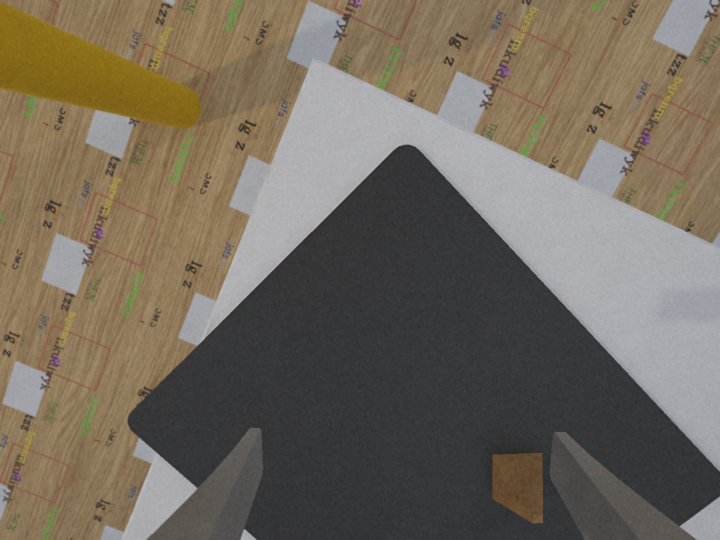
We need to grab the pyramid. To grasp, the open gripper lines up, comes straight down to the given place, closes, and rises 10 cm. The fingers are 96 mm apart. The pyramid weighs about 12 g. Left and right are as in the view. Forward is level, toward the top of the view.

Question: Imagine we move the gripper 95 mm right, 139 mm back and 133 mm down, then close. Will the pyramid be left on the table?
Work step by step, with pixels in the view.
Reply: Open fingertips: (459, 530) and (607, 533)
Their height above the table: 27 mm
Way in: clear.
Between the pads: nothing. They close 5 mm to the side of it.
Answer: Yes.
